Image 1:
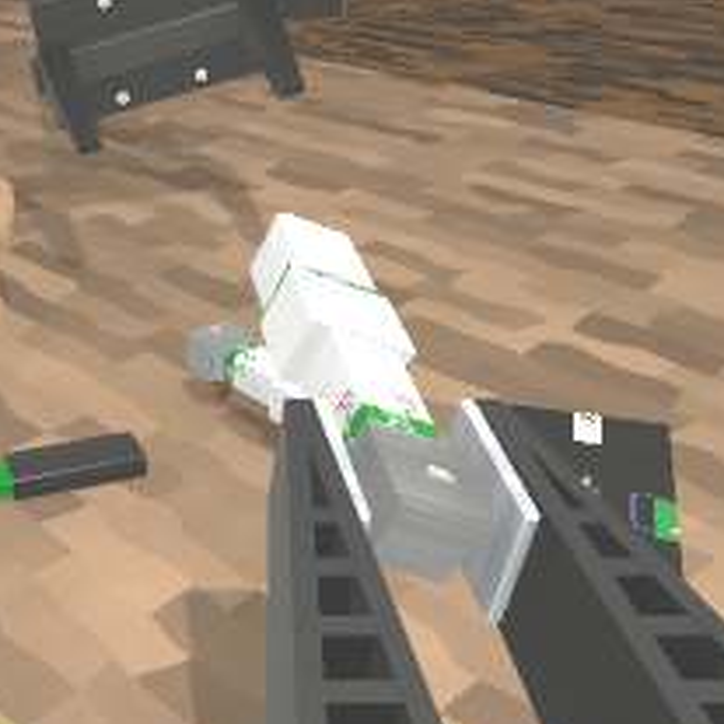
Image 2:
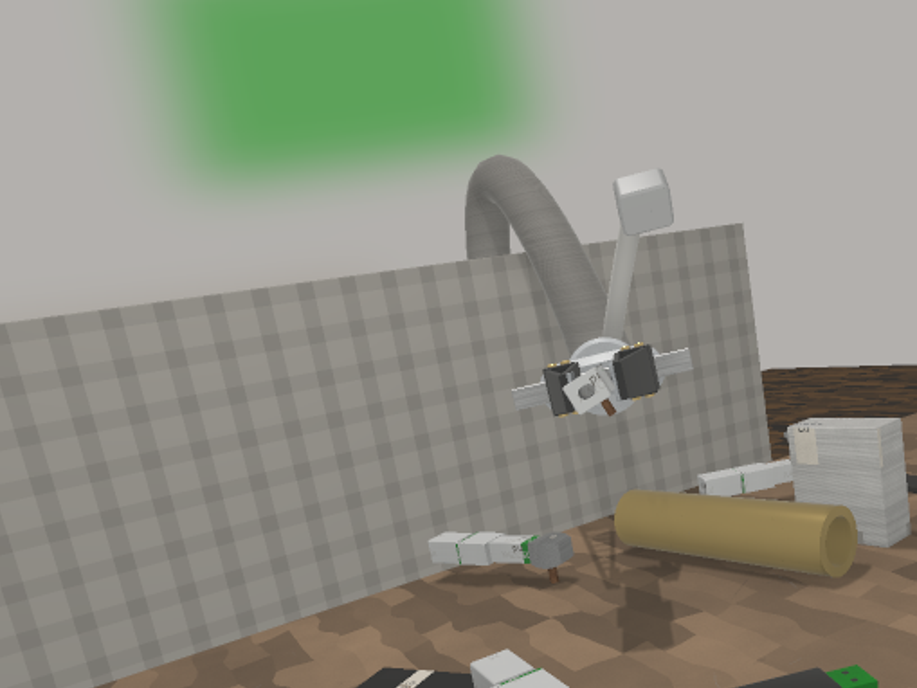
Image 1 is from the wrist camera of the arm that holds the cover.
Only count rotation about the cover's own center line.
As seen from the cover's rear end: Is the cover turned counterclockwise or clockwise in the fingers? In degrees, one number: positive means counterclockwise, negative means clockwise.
-20

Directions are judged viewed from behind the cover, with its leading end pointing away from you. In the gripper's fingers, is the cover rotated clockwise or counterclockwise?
Clockwise

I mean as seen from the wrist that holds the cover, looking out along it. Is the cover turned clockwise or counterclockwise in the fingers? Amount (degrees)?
Clockwise, 20 deg

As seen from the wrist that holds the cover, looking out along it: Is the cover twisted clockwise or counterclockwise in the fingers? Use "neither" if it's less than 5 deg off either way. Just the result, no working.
Clockwise
